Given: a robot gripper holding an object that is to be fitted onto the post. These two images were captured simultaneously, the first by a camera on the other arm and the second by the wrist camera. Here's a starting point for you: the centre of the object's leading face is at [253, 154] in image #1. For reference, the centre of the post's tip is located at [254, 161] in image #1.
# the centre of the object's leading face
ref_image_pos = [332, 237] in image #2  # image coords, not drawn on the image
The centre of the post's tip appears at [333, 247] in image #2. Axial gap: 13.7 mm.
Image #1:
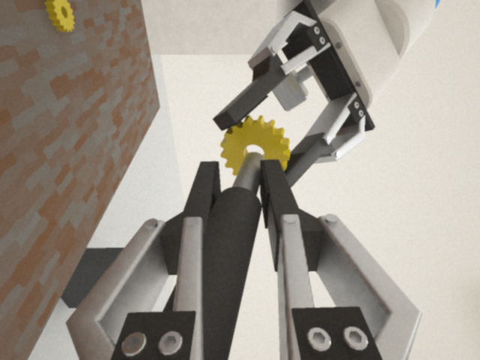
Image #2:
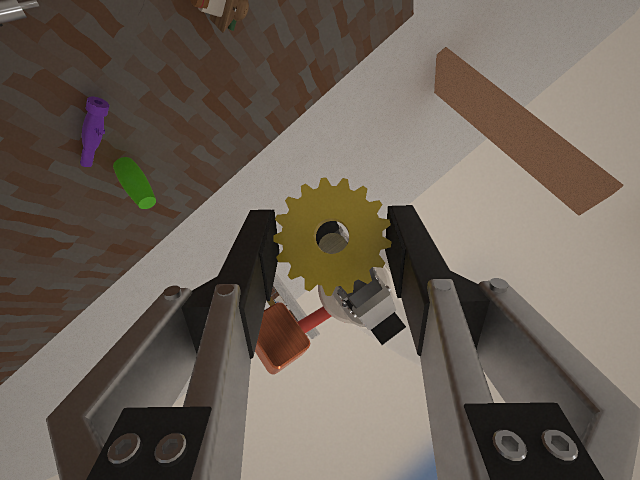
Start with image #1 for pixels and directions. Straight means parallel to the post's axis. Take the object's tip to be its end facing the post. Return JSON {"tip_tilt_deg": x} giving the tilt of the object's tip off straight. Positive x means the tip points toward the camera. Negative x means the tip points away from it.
{"tip_tilt_deg": -3}

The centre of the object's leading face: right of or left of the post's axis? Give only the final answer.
left

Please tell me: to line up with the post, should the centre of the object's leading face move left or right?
right

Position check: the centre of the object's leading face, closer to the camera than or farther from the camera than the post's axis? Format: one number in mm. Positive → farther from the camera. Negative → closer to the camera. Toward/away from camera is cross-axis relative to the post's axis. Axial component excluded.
2.5

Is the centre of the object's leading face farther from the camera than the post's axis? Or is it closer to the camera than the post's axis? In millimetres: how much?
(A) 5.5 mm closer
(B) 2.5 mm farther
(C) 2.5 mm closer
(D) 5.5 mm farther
B
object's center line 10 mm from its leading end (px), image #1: [256, 147]
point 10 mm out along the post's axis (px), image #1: [257, 154]
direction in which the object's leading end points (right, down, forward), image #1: [-0.22, 0.55, -0.81]
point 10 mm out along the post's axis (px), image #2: [333, 245]
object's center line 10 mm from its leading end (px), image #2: [331, 236]
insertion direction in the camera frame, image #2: [0.04, 0.09, 0.99]
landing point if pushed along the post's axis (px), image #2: [332, 240]
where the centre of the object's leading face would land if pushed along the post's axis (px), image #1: [250, 163]

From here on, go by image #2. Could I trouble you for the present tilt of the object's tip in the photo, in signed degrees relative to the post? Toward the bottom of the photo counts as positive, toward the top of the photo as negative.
-3°

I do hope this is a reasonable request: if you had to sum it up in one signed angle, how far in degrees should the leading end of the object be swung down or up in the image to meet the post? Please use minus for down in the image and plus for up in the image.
-3°
